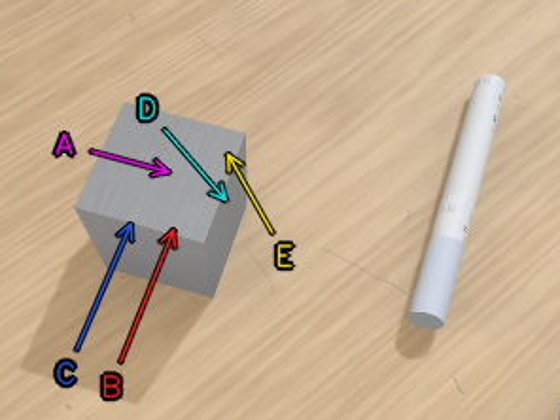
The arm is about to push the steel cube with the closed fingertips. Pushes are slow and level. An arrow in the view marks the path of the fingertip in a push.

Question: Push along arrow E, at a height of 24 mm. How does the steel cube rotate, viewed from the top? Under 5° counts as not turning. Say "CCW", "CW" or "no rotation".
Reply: CCW
